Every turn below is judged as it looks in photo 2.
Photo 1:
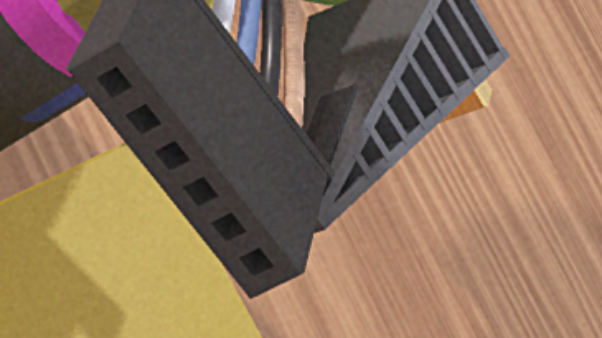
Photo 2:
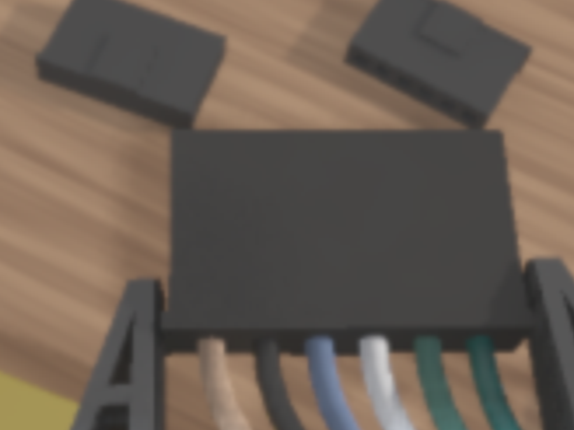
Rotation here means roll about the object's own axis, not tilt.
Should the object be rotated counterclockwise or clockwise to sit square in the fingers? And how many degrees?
counterclockwise, 5°
